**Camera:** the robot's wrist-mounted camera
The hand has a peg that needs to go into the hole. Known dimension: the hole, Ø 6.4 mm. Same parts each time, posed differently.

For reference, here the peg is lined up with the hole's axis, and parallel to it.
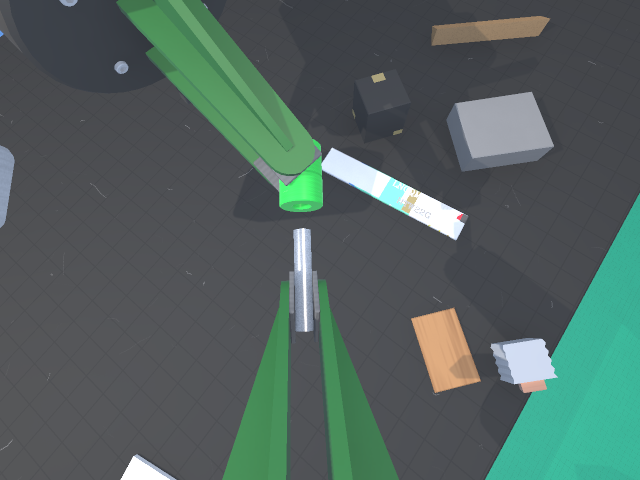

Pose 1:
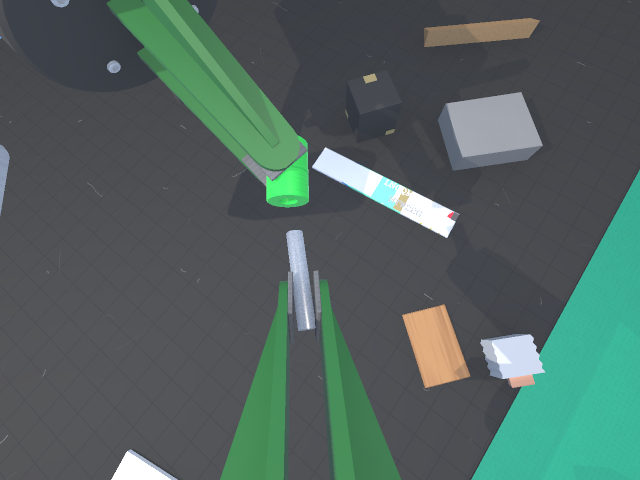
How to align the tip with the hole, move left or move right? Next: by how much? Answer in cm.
Left, 0.22 cm

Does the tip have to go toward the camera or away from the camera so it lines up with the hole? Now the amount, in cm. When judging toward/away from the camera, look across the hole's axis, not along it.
Toward, 0.10 cm

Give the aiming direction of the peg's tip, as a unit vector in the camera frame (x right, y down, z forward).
[-0.15, -0.93, 0.35]

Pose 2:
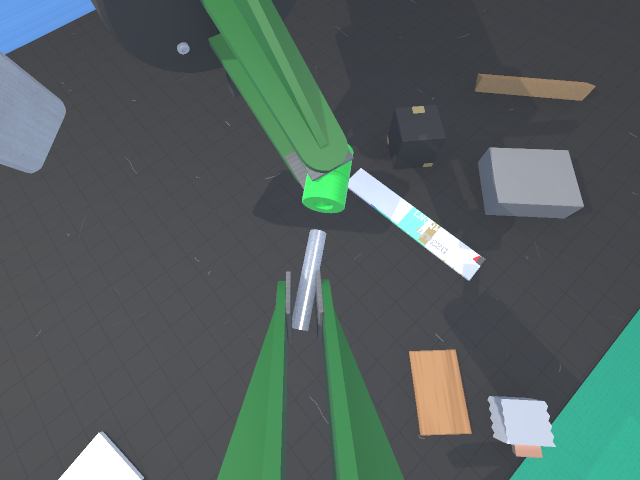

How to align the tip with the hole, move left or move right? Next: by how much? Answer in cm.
0.00 cm

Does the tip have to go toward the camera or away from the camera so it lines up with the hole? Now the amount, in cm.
Toward, 0.29 cm

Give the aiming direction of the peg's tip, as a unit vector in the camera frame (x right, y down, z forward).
[0.18, -0.94, 0.28]

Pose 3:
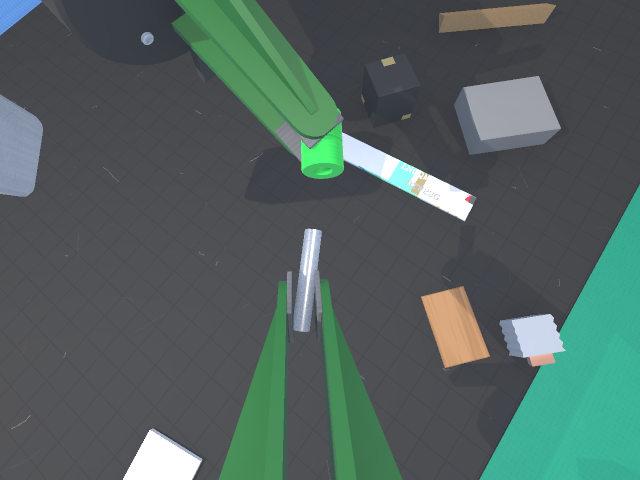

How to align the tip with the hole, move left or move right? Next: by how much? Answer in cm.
Right, 0.43 cm

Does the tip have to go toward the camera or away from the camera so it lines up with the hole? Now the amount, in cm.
Away, 0.18 cm

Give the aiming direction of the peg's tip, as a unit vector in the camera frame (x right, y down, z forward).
[0.12, -0.98, 0.15]

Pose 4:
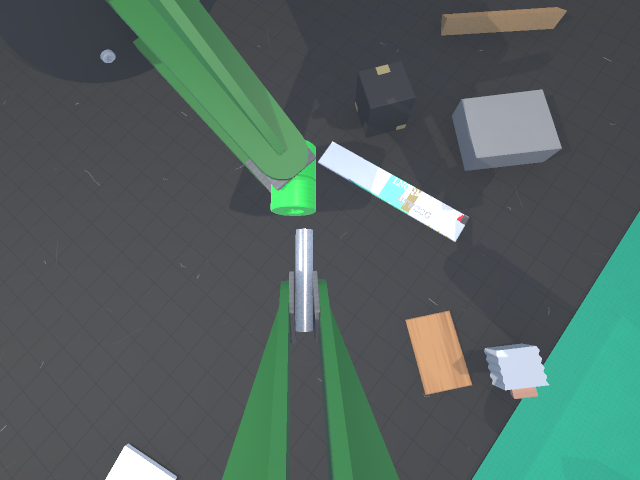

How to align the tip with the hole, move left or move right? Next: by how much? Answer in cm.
Left, 0.39 cm

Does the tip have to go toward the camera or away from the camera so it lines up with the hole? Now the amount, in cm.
Toward, 0.24 cm

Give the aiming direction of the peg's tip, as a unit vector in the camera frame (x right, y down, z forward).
[0.00, -0.99, 0.13]

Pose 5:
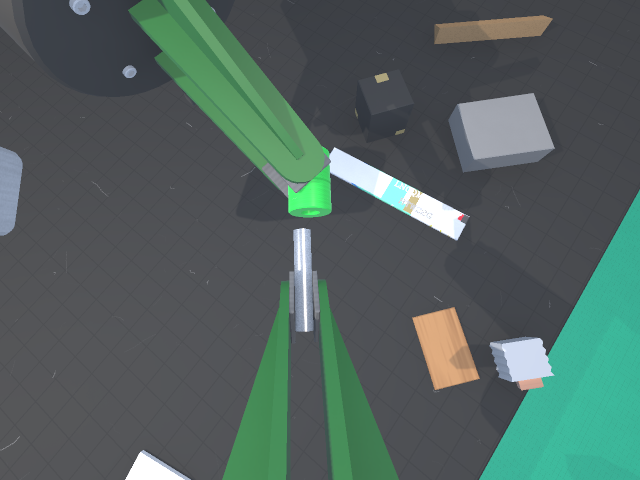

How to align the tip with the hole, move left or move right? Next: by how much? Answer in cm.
Right, 0.32 cm

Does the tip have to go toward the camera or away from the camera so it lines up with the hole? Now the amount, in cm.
Away, 0.23 cm

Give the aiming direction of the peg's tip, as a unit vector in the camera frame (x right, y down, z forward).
[-0.04, -0.99, 0.16]

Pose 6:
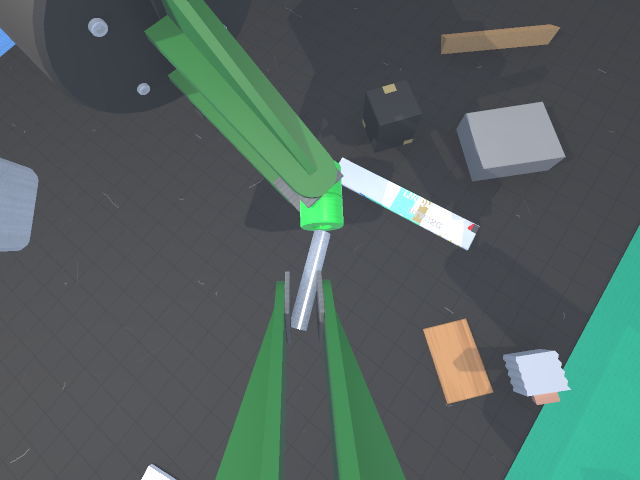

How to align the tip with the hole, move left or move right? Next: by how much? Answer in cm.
0.00 cm

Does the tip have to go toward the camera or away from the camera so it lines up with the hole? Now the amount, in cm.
Away, 0.01 cm

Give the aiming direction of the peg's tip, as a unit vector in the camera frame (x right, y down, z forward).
[0.24, -0.93, 0.28]

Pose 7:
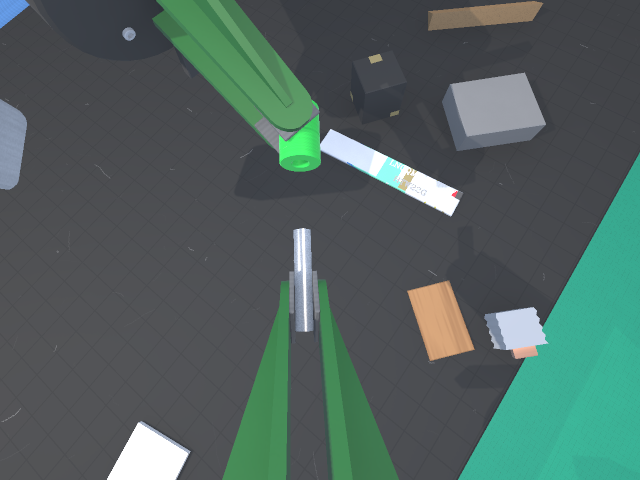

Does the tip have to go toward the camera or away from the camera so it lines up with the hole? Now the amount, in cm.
Away, 0.31 cm

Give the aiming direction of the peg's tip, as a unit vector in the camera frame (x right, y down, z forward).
[-0.03, -0.99, 0.17]
